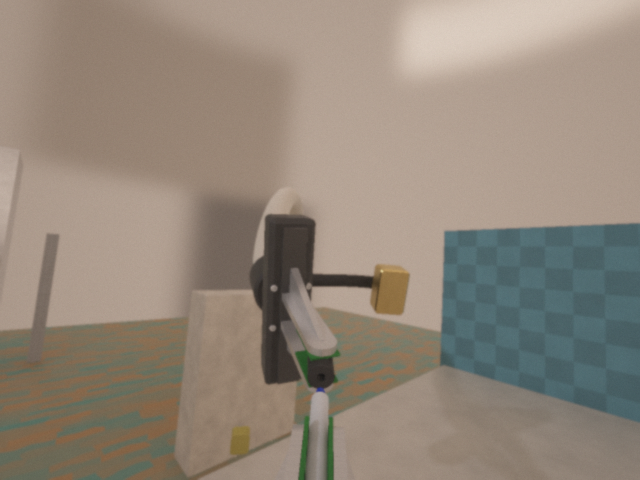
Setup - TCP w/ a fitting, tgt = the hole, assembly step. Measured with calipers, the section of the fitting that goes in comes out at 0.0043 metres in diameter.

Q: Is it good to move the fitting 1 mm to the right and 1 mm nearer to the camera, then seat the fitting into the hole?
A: No. That move goes the wrong way. Swing the fitting's tail end 4° to the right and 3° nearer to the camera, pivoting on its tip. Shift the fitting 1 mm to the right and 1 mm further from the camera. Then push it straight in.
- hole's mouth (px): (321,377)
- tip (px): (320,391)
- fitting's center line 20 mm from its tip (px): (318,427)
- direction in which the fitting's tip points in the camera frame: [0.01, -0.24, 0.97]
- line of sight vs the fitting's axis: 42°
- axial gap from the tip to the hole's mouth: 12 mm
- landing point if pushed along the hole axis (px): (319,375)
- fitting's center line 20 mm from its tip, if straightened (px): (321,425)
